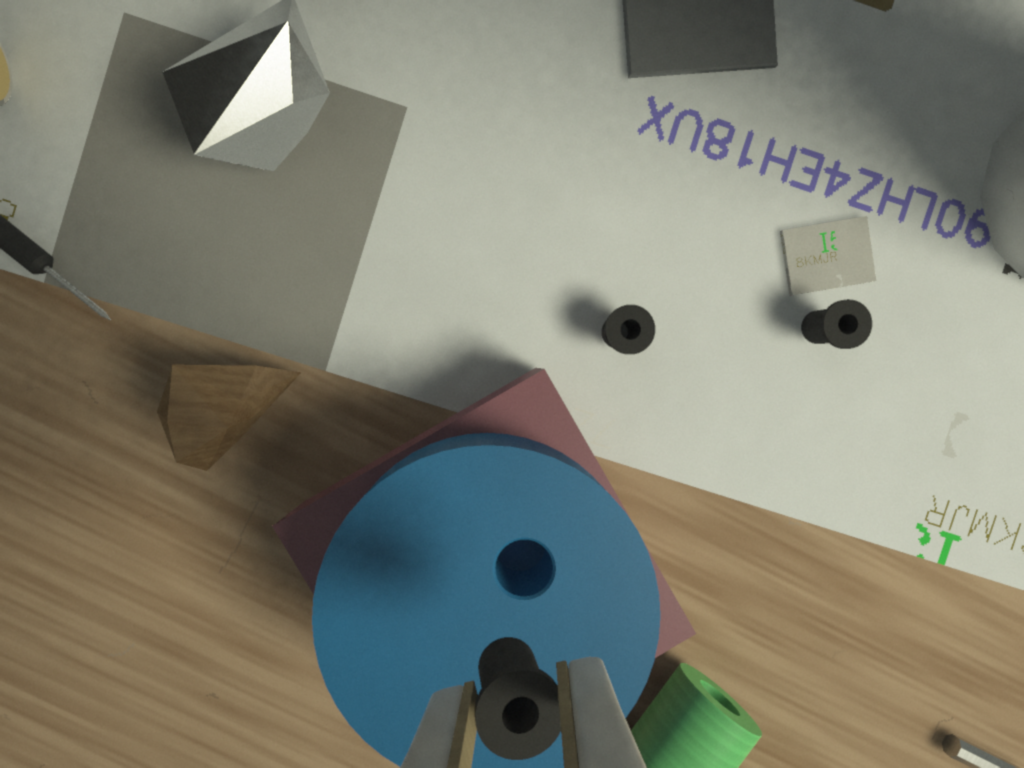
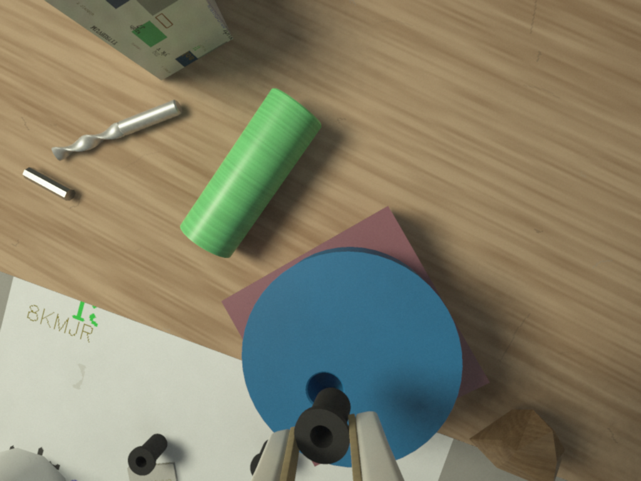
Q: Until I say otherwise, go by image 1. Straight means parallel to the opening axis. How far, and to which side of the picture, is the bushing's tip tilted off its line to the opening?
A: 6° to the left
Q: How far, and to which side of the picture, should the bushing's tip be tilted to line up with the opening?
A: 6° to the right
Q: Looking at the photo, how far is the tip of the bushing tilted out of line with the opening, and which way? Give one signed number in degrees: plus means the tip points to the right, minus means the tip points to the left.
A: -6°
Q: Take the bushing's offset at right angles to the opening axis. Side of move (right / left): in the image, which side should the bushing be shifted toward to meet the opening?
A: Right
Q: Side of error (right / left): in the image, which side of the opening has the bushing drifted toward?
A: Left
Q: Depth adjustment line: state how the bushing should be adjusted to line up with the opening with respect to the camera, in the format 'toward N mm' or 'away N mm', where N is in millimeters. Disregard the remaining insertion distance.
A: toward 9.1 mm
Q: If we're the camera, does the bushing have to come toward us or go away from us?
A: toward us
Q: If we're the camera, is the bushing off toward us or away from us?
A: away from us
